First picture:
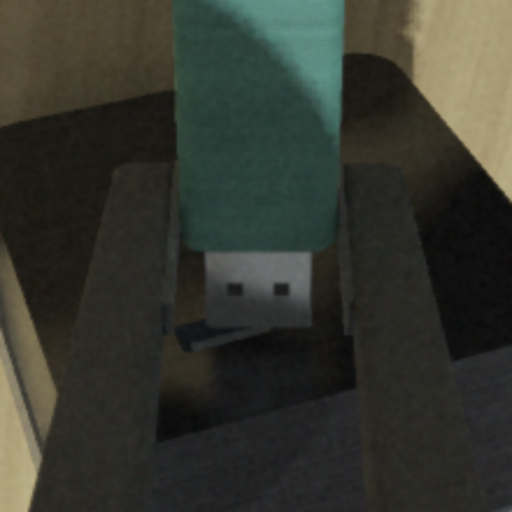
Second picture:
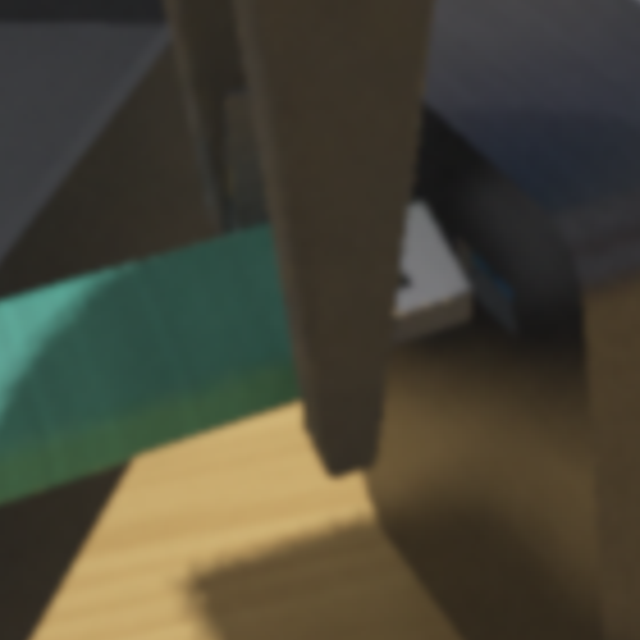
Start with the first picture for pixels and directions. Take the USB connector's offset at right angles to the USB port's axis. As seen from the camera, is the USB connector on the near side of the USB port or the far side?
near

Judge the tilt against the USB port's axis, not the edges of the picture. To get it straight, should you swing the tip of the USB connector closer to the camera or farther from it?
farther

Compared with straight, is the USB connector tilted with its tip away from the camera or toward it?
It's tilted with its tip toward the camera.

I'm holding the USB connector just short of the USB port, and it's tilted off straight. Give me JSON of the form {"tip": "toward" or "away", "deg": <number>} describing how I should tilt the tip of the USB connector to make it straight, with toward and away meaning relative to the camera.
{"tip": "away", "deg": 3}

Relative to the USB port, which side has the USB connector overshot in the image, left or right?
Right

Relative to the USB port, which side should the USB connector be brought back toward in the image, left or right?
Left

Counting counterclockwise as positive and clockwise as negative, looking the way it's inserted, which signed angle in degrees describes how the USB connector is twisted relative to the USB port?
-20°

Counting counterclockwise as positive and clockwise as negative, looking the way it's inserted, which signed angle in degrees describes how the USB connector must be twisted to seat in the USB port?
20°

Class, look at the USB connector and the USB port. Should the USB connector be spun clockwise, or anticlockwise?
anticlockwise
